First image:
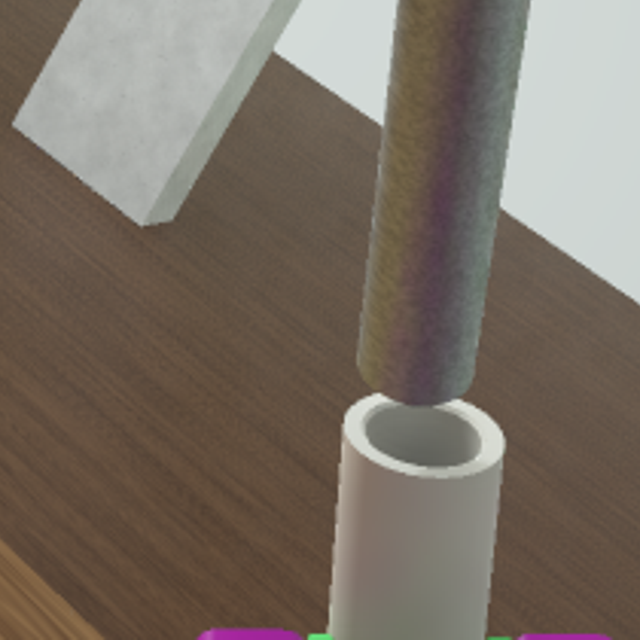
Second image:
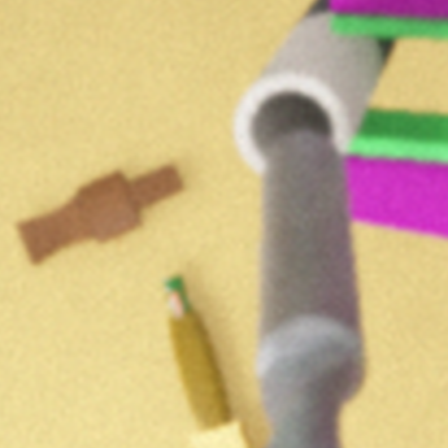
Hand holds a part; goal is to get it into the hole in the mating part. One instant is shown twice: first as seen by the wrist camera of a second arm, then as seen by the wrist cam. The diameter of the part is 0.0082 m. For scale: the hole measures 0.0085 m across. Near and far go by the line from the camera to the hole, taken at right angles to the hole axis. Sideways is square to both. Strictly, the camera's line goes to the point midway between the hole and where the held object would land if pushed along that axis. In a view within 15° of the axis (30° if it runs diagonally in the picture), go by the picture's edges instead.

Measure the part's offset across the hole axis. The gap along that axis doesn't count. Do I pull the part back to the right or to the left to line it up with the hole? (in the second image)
left
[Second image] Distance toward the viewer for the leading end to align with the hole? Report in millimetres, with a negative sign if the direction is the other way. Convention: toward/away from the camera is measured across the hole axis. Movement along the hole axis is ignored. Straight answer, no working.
+0.4
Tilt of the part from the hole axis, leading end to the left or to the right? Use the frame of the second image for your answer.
left
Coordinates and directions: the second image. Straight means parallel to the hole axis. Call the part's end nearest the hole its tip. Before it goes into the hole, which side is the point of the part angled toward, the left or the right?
It's angled toward the left.
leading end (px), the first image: x=413, y=375
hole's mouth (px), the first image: x=423, y=431
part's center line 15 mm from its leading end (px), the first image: x=437, y=198
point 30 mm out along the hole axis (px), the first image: x=458, y=41
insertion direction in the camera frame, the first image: [-0.04, 0.97, 0.23]
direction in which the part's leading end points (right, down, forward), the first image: [-0.04, 0.91, 0.42]
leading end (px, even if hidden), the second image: x=304, y=167
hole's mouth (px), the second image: x=291, y=130
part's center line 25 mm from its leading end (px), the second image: x=308, y=274
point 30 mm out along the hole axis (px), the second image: x=225, y=244
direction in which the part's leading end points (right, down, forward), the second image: [-0.03, -0.40, 0.91]
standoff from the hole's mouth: 5.9 mm
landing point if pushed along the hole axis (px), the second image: x=314, y=148
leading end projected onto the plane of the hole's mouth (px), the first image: x=406, y=449
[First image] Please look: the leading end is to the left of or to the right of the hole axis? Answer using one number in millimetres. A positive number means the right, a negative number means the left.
-1.1
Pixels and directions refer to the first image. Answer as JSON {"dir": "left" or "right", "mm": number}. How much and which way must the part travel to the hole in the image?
{"dir": "right", "mm": 1.1}
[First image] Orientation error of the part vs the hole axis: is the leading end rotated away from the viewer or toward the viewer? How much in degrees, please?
away, 11°
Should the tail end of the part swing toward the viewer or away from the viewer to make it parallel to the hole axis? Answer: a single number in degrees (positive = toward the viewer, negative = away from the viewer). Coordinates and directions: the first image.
-11
